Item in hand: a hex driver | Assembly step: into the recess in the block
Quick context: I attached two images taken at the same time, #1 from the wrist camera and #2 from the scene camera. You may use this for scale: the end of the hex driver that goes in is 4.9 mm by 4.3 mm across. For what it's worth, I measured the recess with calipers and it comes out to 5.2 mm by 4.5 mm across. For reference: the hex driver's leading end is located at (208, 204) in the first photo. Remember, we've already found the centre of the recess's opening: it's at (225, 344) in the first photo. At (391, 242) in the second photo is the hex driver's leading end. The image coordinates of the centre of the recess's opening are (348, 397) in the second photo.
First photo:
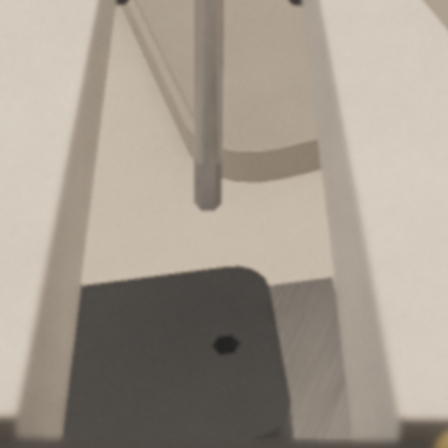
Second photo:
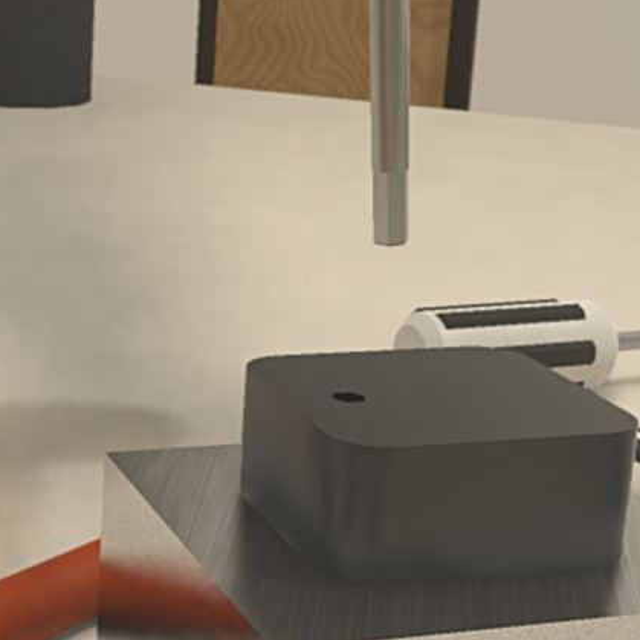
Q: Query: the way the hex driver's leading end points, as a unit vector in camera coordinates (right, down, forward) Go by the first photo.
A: [0.00, 0.90, 0.43]
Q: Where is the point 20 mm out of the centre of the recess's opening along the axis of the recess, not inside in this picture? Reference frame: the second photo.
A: (359, 258)
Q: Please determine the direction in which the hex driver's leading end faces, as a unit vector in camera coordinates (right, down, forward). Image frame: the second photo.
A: [0.05, 0.96, 0.27]
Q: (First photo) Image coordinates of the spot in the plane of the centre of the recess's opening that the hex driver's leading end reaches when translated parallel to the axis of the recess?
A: (220, 310)
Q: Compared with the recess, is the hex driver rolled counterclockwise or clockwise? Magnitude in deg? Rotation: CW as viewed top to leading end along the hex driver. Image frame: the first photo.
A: 5 degrees clockwise
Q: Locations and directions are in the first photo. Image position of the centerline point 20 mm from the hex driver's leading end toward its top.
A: (208, 108)
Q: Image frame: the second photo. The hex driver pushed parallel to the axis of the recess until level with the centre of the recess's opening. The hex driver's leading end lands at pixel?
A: (376, 417)
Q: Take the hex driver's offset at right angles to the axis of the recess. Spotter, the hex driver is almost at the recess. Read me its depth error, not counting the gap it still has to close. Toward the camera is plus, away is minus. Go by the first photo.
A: -8.8 mm
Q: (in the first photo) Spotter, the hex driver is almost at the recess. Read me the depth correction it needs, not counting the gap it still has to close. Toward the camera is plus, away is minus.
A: +8.8 mm
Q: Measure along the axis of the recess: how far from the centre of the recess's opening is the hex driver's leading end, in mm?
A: 24.3 mm
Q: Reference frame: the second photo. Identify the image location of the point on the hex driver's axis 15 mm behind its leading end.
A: (390, 130)
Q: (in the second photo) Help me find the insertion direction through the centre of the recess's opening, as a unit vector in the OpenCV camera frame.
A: [-0.04, 0.97, 0.24]
